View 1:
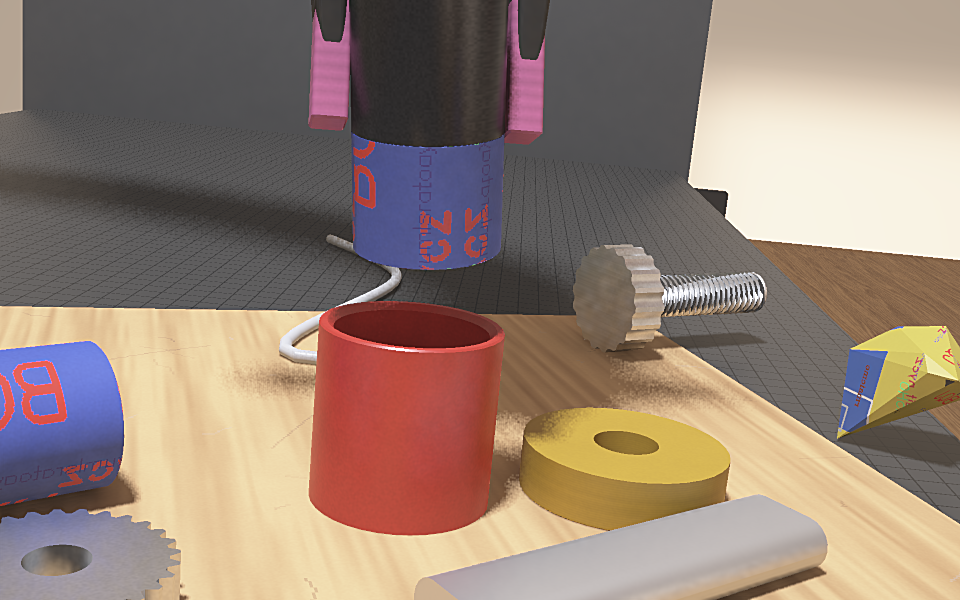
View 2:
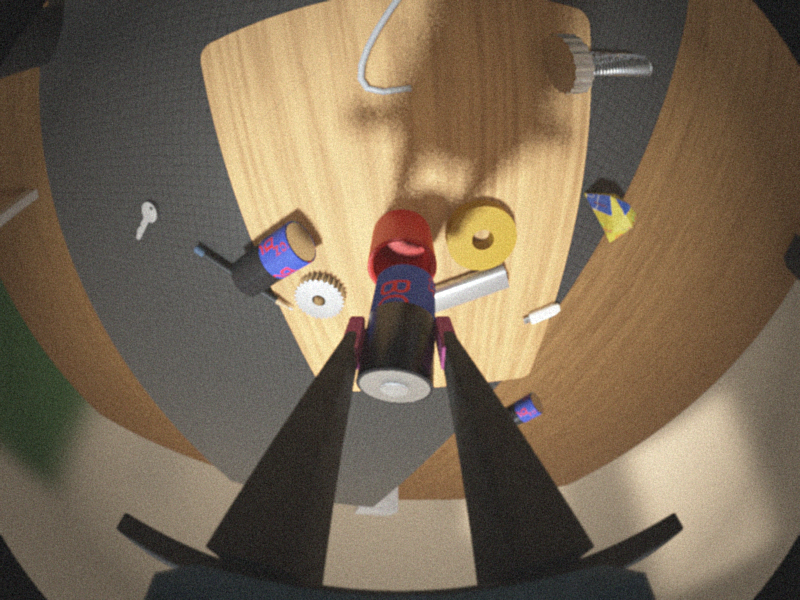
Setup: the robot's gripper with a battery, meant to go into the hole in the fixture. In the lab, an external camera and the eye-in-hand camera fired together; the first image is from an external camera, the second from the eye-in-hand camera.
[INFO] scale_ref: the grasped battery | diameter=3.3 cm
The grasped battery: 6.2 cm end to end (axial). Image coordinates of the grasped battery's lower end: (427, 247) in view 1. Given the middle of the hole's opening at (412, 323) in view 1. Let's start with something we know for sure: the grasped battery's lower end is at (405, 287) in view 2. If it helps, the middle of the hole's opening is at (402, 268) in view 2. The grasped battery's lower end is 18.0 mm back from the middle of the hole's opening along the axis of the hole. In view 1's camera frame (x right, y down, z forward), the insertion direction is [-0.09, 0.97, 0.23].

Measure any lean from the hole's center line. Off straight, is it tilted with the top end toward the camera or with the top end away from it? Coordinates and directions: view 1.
Top toward
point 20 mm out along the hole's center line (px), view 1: (419, 237)
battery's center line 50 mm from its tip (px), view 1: (428, 17)
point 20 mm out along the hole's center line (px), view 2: (402, 288)
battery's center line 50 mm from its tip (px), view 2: (396, 366)
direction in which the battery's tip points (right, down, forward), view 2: [0.09, -0.72, 0.69]
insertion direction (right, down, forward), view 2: [0.00, -0.65, 0.76]
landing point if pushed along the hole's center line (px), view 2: (405, 268)
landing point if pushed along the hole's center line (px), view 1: (420, 324)
